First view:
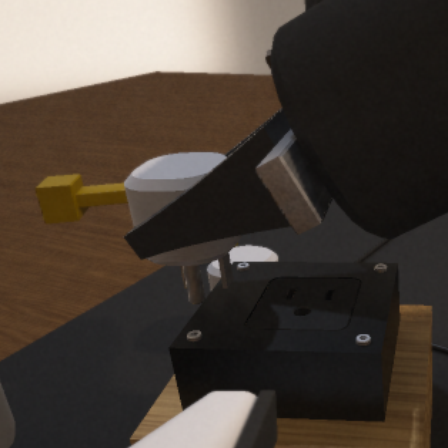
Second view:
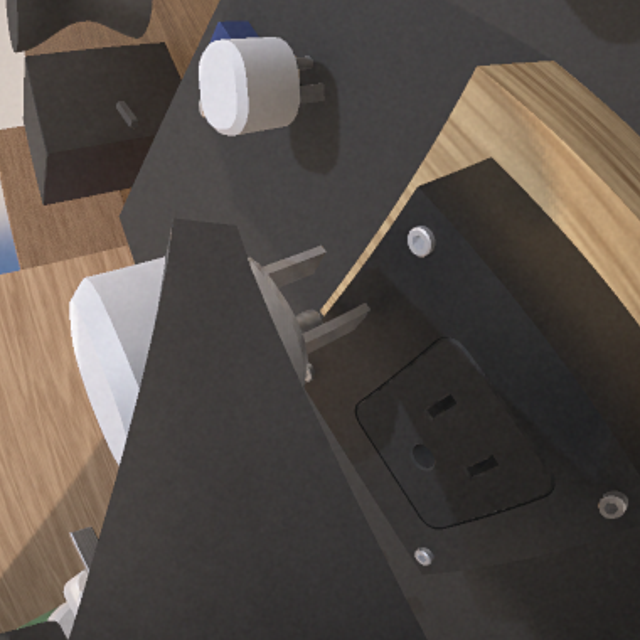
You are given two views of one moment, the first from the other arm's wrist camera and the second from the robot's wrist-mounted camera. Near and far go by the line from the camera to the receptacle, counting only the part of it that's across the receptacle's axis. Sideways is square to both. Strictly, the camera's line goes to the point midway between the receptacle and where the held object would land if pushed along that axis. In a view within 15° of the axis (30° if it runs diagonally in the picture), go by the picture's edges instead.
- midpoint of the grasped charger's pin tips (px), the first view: (204, 292)
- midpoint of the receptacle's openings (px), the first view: (306, 301)
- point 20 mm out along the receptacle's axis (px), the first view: (300, 243)
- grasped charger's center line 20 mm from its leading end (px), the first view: (193, 234)
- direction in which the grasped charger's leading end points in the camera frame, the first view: [0.04, 0.91, 0.42]
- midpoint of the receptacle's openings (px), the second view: (441, 448)
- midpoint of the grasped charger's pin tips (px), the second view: (328, 303)
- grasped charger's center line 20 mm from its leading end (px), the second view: (231, 344)
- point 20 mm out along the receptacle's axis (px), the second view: (352, 517)
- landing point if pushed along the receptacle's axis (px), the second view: (339, 298)
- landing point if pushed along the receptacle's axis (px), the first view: (205, 299)
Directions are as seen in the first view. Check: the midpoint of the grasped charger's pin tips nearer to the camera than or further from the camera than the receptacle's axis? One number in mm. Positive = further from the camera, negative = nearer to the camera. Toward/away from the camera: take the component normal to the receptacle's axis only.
11.7
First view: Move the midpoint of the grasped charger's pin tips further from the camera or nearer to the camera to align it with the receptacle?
nearer
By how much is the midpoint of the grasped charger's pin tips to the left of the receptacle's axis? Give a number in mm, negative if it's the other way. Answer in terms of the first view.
30.7
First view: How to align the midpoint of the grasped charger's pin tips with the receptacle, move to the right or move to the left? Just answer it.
right
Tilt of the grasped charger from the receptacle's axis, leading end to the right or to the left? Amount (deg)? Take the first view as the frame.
0°
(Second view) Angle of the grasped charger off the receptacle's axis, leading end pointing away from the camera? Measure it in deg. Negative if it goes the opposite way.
0
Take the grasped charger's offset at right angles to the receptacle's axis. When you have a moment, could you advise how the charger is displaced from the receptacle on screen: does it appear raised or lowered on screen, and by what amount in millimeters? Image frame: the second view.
Raised, 32.8 mm
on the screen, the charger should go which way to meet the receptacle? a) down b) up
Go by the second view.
a
